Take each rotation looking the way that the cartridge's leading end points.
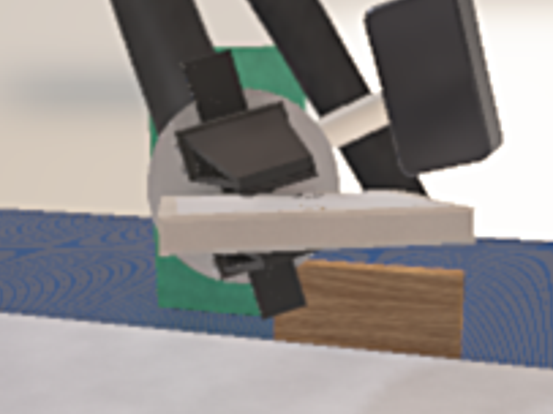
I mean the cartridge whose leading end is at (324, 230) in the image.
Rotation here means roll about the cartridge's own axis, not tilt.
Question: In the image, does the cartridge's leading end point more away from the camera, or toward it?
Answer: Toward
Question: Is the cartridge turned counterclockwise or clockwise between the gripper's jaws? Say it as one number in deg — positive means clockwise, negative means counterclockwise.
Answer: -15.4
